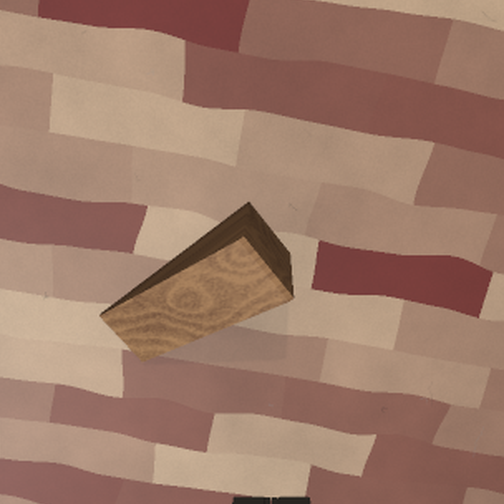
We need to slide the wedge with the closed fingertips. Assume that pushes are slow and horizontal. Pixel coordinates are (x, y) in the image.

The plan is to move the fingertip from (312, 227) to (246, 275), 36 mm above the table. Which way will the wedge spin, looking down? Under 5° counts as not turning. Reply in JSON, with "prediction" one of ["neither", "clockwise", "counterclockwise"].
{"prediction": "neither"}
